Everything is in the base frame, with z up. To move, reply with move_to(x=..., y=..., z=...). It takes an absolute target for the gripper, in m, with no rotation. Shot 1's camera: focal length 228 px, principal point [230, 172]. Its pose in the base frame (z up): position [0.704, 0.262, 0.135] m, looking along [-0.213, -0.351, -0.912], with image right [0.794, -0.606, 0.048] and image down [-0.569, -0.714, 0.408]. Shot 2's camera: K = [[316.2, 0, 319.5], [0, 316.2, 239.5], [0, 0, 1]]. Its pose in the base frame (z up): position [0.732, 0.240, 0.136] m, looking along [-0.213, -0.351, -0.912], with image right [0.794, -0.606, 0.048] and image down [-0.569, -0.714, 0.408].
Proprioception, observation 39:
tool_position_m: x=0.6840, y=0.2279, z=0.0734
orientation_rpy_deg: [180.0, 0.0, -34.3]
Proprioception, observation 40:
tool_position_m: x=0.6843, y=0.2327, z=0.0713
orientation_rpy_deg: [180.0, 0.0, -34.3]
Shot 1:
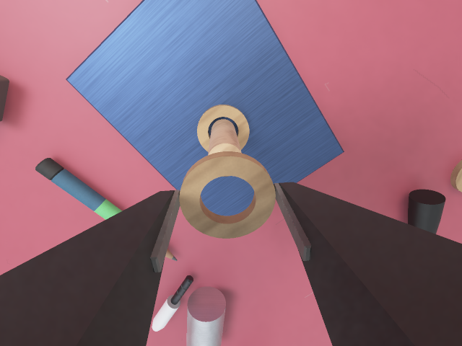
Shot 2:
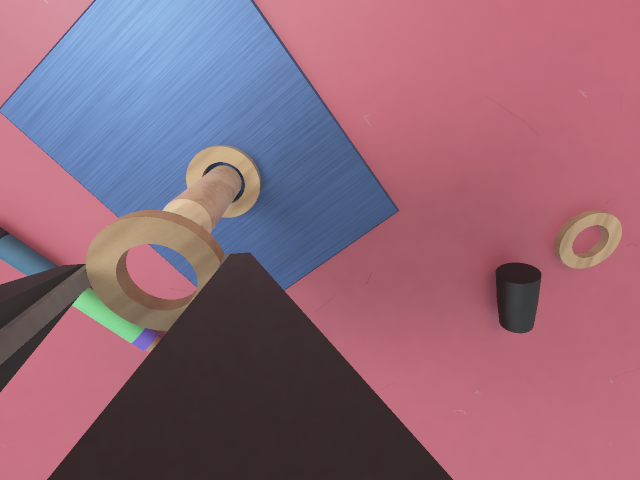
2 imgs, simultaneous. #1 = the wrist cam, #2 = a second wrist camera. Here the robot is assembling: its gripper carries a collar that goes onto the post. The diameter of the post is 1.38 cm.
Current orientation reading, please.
[180.0, 0.0, -34.3]

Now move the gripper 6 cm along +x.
move_to(x=0.7443, y=0.2327, z=0.0713)

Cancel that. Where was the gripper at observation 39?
x=0.6840, y=0.2279, z=0.0734
